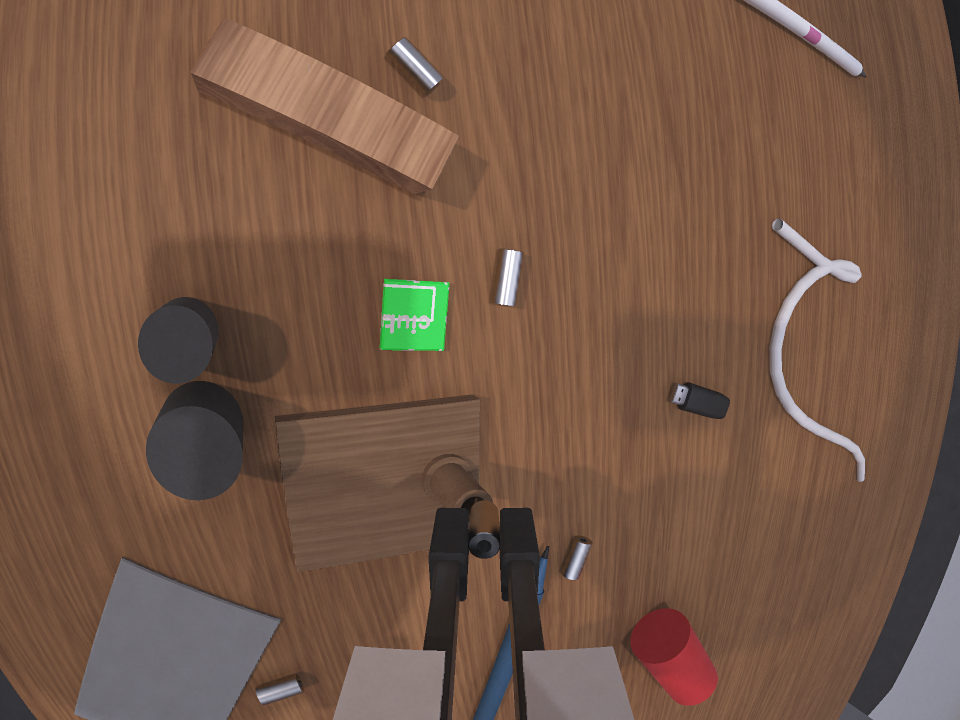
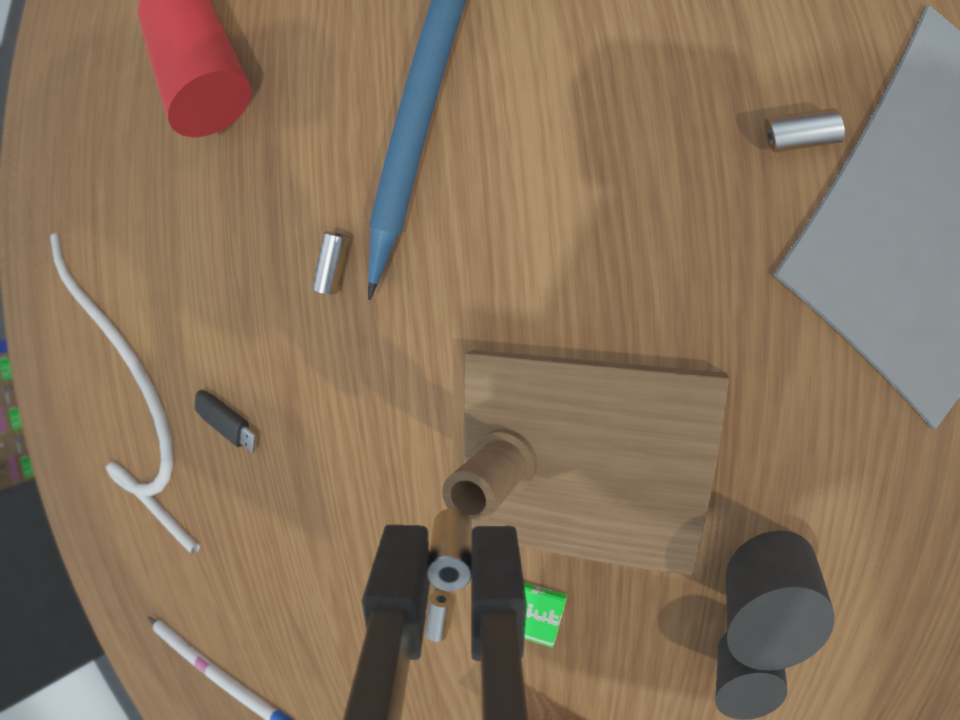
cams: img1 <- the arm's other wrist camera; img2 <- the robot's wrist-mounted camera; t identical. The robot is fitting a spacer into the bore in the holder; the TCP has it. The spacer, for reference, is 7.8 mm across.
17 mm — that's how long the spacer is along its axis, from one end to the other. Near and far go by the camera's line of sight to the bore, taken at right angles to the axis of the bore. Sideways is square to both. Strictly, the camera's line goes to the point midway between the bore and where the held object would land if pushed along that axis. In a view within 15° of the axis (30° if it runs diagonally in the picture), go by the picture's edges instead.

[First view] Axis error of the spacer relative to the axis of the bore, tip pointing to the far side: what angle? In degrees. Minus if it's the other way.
15

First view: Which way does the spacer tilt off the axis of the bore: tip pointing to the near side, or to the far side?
Far side

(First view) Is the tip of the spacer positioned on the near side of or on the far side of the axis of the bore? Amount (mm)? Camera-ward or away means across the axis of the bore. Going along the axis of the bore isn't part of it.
Near side, 2.2 mm

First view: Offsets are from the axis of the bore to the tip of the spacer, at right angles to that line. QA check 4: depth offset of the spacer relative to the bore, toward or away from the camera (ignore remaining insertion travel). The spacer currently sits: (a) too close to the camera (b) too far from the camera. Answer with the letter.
a

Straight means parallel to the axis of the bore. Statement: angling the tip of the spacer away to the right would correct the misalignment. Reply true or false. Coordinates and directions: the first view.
false
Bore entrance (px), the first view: [473, 509]
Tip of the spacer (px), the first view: [484, 513]
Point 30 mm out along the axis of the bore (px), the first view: [522, 564]
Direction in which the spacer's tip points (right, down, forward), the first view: [0.01, -0.22, 0.98]
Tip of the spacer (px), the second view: [452, 524]
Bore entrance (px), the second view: [468, 497]
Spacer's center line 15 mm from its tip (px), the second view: [449, 568]
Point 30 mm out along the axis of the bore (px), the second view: [391, 572]
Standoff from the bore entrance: 7.4 mm
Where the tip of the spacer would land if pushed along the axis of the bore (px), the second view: [468, 508]
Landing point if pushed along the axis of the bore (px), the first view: [473, 501]
